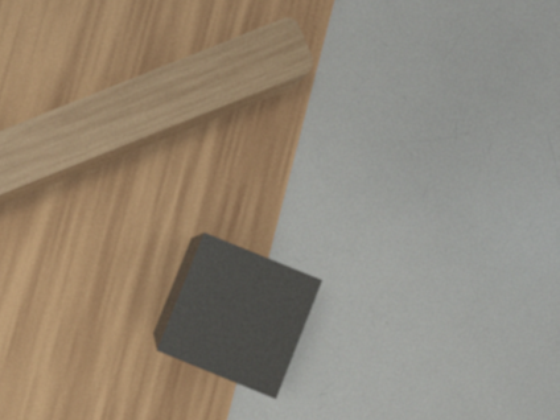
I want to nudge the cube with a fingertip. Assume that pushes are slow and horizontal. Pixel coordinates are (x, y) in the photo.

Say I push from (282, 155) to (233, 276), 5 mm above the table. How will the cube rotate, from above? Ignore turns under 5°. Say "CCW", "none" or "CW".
none
